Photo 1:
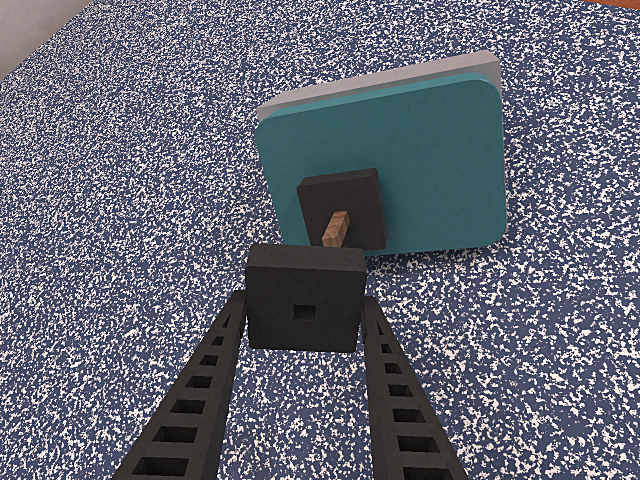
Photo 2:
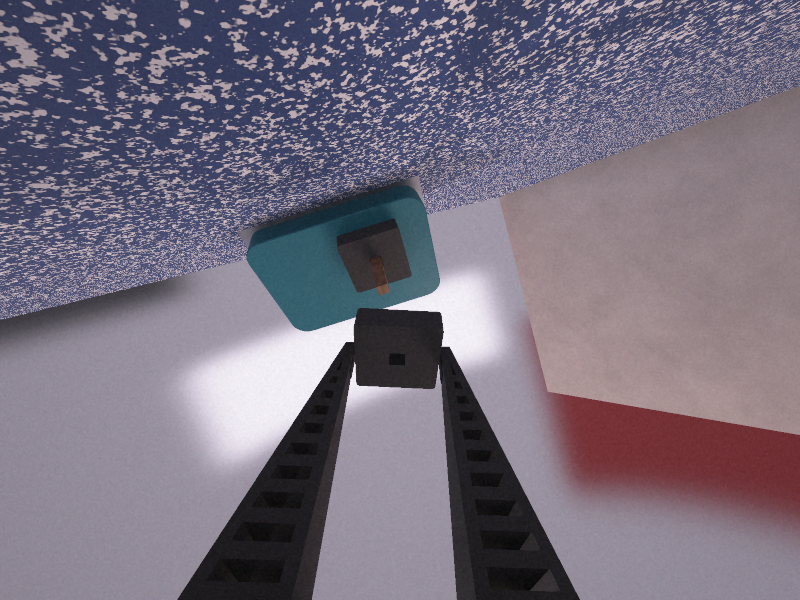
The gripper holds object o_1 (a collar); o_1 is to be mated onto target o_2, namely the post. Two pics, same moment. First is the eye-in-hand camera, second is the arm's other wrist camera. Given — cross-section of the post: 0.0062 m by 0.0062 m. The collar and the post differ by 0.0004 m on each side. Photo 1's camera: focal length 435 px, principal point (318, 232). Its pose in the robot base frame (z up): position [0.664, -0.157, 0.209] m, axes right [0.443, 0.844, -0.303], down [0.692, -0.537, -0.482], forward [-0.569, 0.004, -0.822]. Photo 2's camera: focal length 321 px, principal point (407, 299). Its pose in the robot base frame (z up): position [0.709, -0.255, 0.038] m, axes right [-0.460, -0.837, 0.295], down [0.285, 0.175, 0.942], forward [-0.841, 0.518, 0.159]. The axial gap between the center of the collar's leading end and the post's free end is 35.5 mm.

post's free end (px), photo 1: (330, 244)
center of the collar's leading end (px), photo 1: (305, 288)
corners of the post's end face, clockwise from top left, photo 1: (321, 238), (336, 237), (339, 250), (325, 252)
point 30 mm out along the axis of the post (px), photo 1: (313, 285)
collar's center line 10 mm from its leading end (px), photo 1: (304, 309)
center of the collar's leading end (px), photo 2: (398, 341)
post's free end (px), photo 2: (383, 289)
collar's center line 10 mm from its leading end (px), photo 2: (397, 356)
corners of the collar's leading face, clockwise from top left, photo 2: (357, 307), (442, 311), (433, 370), (359, 367)
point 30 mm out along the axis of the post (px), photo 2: (392, 329)
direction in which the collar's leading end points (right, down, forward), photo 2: [0.01, -0.57, 0.82]
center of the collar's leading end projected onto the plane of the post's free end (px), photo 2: (386, 292)
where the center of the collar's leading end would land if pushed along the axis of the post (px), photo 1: (326, 239)
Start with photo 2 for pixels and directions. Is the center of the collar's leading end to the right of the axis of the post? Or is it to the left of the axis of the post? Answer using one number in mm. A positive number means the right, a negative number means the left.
1
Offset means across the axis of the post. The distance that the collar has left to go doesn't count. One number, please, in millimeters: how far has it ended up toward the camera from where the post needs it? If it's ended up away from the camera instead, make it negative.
-2 mm
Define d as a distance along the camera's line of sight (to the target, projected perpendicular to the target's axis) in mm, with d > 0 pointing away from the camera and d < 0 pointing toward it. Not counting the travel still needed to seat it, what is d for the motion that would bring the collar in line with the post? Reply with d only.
-2
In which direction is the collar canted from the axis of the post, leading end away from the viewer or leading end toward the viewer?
away
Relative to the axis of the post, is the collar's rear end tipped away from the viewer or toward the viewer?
toward
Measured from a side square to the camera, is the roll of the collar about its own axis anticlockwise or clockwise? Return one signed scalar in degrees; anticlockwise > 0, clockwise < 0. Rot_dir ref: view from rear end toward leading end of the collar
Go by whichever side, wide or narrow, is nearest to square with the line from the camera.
0
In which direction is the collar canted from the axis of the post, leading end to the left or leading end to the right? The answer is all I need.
right
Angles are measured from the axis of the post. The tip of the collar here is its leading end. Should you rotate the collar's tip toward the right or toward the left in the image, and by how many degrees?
Toward the left, 11°
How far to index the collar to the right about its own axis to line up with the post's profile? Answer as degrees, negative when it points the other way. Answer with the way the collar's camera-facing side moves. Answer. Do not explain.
-17
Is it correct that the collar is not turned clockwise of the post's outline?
No
